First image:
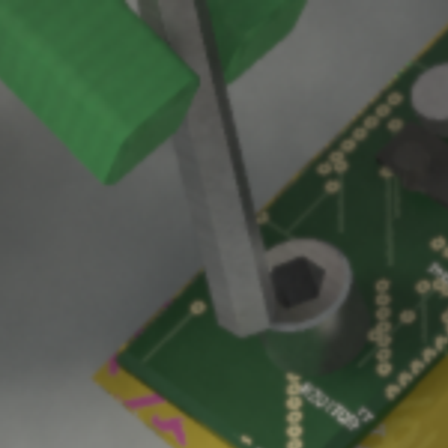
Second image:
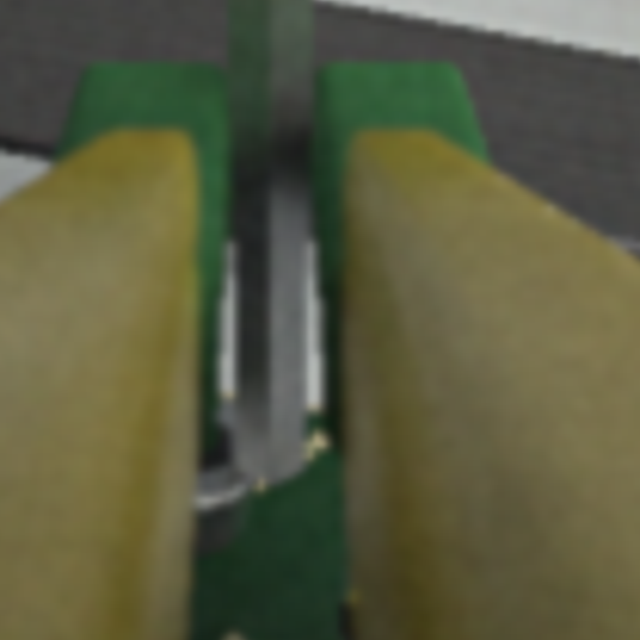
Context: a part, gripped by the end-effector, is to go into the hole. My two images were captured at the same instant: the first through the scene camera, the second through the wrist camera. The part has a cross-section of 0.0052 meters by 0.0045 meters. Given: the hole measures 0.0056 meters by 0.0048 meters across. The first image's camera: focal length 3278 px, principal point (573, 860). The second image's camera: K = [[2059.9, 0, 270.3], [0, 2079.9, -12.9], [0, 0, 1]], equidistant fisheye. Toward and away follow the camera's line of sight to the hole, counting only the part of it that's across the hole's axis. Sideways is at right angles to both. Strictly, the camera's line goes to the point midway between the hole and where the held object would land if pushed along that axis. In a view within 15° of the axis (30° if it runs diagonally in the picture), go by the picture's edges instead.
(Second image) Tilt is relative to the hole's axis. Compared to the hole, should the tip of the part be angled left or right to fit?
Left.

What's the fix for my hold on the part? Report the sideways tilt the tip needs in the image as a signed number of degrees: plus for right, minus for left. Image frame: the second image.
-9.1°

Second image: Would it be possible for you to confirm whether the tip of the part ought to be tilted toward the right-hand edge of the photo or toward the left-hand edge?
It ought to be tilted toward the left-hand edge.

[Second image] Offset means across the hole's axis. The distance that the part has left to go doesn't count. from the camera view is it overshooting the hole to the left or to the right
to the right

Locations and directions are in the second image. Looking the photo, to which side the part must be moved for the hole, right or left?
Left

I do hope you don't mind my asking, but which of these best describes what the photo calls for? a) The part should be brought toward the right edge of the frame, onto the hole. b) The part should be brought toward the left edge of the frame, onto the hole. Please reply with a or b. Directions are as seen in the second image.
b
